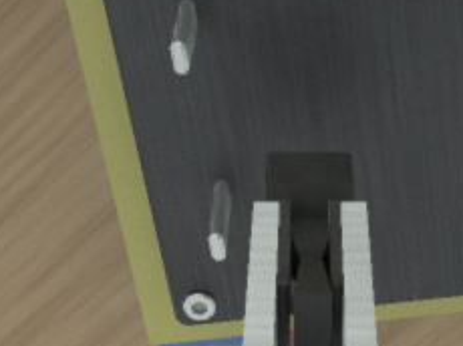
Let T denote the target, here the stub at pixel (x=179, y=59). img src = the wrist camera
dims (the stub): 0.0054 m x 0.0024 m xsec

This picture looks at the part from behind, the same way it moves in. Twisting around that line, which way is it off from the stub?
Clockwise.
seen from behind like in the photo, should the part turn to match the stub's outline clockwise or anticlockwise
anticlockwise
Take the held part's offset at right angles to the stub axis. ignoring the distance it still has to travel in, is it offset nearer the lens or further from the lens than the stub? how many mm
further from the lens, 19.9 mm
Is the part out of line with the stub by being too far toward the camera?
No
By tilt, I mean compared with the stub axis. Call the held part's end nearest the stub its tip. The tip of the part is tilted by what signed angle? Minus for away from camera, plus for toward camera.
-2°
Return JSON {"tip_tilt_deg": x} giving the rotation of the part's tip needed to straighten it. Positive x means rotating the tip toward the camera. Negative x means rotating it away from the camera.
{"tip_tilt_deg": 2}
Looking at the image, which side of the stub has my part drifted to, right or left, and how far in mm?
Right, 21.9 mm
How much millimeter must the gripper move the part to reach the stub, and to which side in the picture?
21.9 mm to the left
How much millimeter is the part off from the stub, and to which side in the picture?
21.9 mm to the right
